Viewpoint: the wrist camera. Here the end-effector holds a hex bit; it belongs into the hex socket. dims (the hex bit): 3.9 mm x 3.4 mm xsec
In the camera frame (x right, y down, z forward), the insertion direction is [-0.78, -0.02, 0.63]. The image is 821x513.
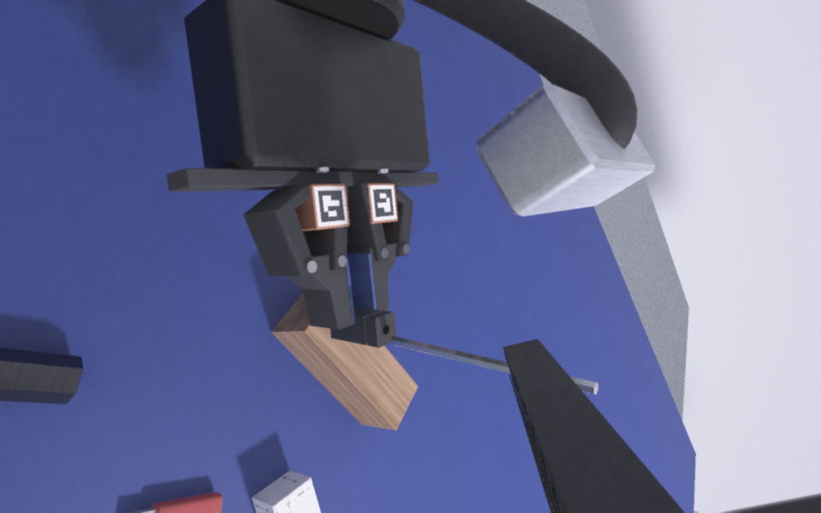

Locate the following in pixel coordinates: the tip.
[392, 340]
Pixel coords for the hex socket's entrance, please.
[386, 329]
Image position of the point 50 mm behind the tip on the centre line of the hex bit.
[504, 366]
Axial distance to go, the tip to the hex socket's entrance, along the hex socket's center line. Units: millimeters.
3 mm
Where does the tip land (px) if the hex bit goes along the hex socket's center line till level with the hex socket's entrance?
[386, 339]
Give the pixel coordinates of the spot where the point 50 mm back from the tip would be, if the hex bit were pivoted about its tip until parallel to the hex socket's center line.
[504, 360]
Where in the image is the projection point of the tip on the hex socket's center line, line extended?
[392, 330]
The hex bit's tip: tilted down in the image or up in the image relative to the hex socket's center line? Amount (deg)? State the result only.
Up, 2°
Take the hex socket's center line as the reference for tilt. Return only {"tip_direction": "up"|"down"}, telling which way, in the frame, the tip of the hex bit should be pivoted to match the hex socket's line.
{"tip_direction": "down"}
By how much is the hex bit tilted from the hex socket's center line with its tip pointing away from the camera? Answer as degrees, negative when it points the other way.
-1
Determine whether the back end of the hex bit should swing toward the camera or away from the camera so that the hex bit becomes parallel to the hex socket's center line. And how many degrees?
Toward, 1°
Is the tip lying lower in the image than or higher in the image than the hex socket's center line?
Lower
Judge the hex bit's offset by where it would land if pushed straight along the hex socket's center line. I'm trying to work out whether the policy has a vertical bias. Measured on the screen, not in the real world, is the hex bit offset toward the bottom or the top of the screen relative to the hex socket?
Bottom
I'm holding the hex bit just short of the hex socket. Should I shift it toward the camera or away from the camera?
I should shift it toward the camera.
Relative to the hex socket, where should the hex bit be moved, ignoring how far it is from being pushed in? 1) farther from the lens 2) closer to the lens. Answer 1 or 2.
2
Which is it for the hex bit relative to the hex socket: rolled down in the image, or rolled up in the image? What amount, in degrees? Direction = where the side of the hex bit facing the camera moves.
Unclear from this view: probably between 29° up and 9° down. I'd look again from closer, or from another side.
